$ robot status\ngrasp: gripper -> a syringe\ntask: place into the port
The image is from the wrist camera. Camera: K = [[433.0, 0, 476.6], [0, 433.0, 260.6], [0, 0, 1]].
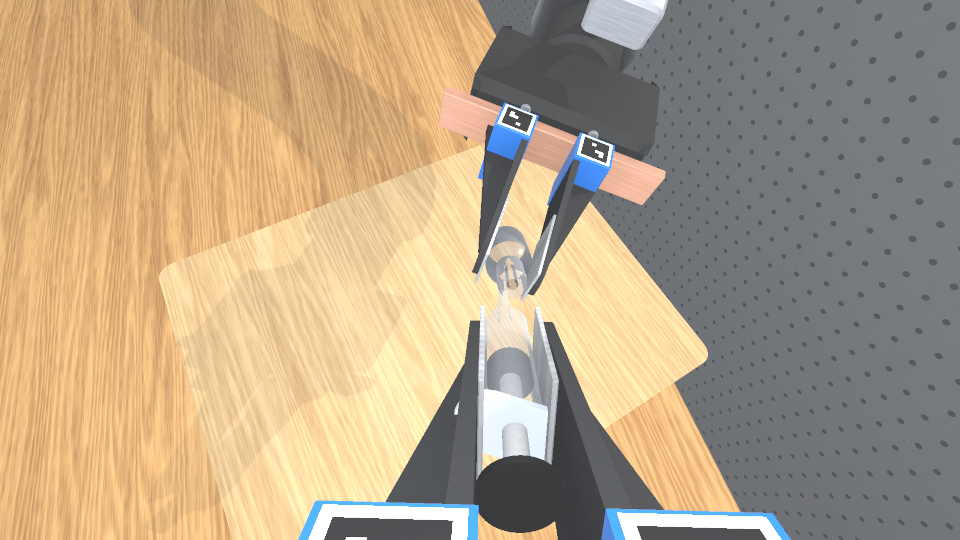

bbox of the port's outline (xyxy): [506, 278, 518, 290]
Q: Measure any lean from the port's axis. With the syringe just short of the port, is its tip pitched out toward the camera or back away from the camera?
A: Out toward the camera
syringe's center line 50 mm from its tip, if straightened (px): (509, 364)
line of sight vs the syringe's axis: 23°
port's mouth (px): (512, 284)
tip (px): (502, 293)
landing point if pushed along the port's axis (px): (502, 286)
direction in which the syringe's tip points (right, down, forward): [0.02, -0.33, 0.94]
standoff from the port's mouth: 7.2 mm
